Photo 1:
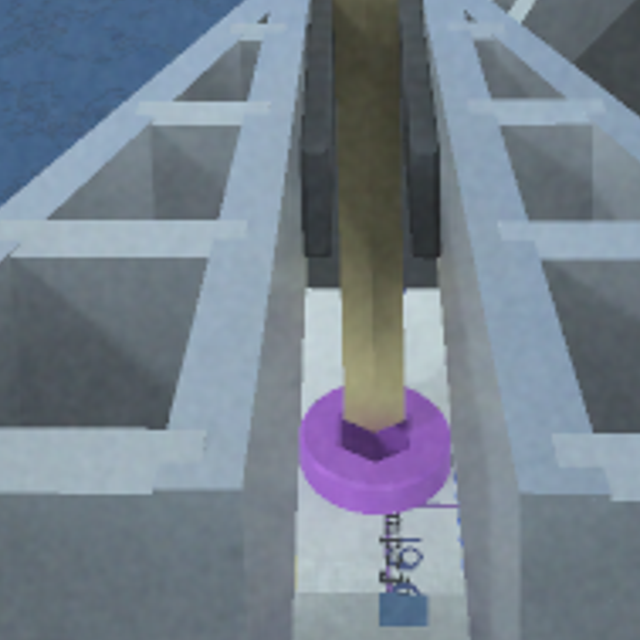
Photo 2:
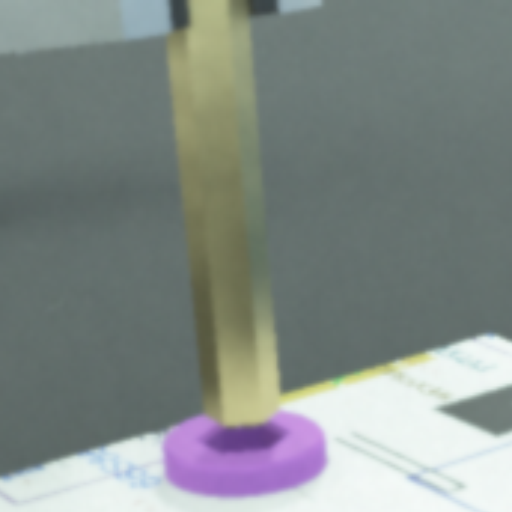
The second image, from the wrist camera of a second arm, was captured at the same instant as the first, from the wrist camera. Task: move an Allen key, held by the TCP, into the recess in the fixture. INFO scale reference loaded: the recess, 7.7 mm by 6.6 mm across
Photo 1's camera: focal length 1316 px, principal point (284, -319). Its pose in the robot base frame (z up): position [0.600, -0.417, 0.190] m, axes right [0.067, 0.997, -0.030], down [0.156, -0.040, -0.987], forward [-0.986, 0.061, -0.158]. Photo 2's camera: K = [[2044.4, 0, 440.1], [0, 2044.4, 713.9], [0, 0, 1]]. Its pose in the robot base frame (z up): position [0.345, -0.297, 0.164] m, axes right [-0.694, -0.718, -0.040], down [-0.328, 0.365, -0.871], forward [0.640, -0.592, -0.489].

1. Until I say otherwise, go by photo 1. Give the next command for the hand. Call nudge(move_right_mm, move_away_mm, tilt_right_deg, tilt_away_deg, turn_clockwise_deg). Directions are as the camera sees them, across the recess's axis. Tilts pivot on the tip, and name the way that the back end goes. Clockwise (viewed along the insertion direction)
nudge(0.0, -0.2, 0, 0, 0)
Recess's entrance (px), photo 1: (374, 429)
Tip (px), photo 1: (374, 411)
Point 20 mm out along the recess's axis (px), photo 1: (370, 243)
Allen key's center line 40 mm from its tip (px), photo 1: (366, 27)
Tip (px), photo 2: (242, 416)
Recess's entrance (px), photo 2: (243, 435)
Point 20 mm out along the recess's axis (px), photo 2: (223, 216)
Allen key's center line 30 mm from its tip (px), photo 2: (211, 74)
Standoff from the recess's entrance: 1.9 mm
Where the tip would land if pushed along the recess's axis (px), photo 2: (244, 436)
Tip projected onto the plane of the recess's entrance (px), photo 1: (374, 428)
